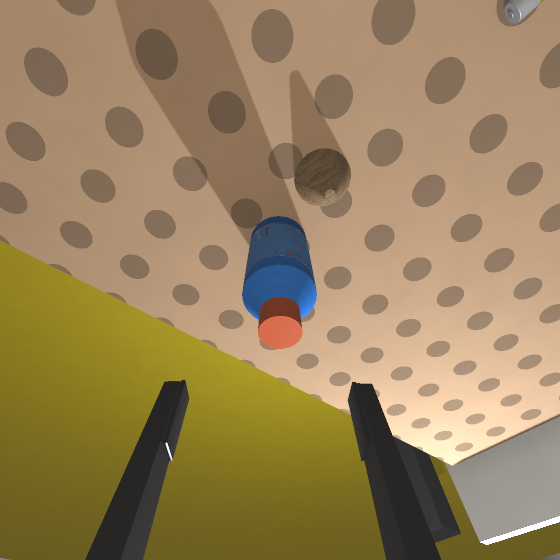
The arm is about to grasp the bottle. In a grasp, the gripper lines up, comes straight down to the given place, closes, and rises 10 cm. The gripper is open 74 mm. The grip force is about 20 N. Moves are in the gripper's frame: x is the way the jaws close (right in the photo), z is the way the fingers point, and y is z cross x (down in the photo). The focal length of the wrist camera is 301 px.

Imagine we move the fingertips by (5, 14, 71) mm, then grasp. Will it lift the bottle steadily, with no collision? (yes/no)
yes

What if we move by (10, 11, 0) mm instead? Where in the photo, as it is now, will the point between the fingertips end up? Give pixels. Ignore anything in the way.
(289, 404)

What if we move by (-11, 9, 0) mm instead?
(245, 402)
